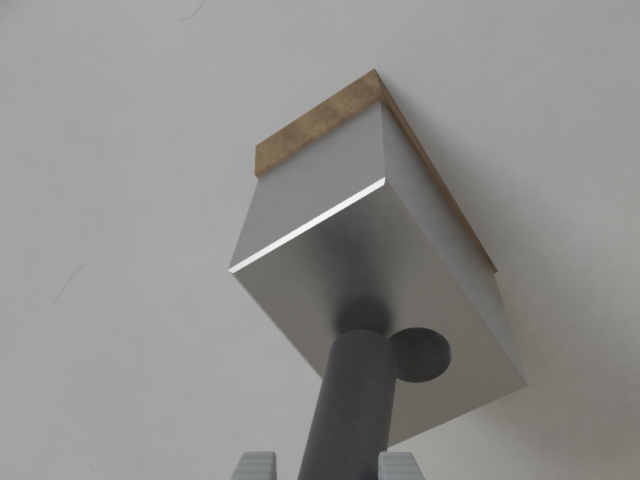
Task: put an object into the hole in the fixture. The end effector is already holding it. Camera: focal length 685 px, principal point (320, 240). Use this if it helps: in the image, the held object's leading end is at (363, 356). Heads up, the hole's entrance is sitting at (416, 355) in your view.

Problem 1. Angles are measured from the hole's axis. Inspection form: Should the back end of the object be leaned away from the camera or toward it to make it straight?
The back end should be leaned 2° toward the camera.
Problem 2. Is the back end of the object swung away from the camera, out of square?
Yes
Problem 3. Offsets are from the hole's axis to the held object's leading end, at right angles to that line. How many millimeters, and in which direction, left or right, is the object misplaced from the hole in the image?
8 mm, left
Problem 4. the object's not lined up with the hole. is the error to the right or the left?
to the left
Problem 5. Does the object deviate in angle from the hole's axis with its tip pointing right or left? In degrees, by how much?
7° right
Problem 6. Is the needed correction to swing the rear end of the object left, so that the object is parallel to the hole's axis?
no
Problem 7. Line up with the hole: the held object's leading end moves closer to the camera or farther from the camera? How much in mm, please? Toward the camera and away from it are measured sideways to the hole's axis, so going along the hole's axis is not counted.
4 mm farther
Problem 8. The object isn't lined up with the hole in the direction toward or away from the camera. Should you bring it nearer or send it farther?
Farther
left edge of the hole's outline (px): (381, 356)
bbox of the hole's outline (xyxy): [381, 327, 451, 382]
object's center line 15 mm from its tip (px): (350, 427)
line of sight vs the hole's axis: 38°
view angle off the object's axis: 41°
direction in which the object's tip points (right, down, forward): [0.18, -0.51, 0.84]
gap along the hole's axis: 4 mm
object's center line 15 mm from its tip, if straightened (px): (363, 424)
